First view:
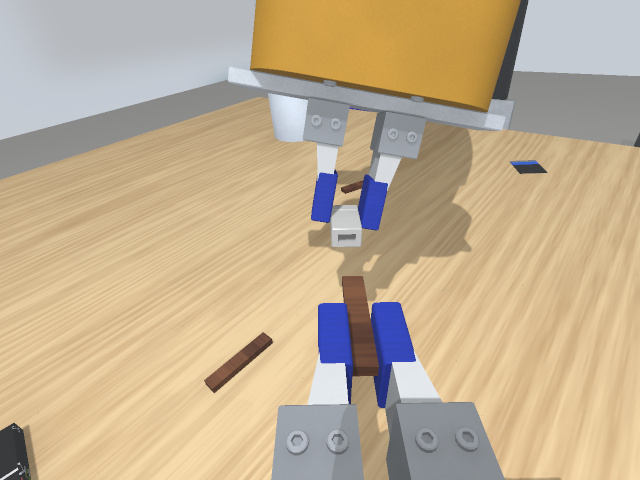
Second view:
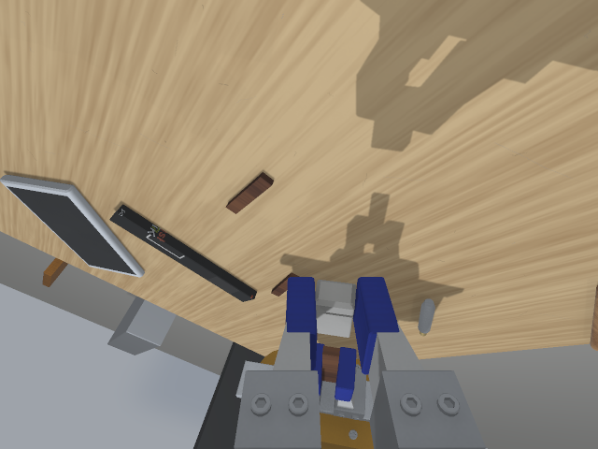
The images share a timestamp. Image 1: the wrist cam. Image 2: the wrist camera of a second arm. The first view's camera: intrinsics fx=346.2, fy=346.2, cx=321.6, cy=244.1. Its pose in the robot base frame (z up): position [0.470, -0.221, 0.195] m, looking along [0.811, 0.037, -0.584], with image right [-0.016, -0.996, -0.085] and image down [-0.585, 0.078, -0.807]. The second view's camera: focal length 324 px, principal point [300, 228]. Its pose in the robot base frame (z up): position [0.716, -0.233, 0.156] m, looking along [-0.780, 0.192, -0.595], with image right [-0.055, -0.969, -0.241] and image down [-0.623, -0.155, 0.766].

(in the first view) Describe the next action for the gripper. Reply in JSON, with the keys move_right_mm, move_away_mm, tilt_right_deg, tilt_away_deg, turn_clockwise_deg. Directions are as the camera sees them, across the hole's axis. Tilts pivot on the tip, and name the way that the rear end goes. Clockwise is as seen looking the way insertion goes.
{"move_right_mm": 0.0, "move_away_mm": 0.0, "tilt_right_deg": 0, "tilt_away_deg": 0, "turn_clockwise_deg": 0}
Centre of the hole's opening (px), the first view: [346, 238]
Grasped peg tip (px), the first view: [352, 280]
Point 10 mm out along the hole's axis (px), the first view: [348, 251]
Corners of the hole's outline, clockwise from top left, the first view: [337, 234], [355, 234], [355, 242], [337, 242]
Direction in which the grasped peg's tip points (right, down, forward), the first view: [-0.01, -0.55, 0.83]
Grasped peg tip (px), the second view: [331, 351]
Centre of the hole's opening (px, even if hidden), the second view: [333, 323]
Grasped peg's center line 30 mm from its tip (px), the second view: [329, 372]
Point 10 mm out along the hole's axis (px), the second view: [332, 334]
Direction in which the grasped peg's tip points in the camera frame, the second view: [-0.04, -0.65, -0.76]
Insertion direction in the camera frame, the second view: [-0.04, -0.65, -0.76]
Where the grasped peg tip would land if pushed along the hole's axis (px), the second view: [333, 323]
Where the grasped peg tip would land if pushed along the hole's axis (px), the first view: [346, 238]
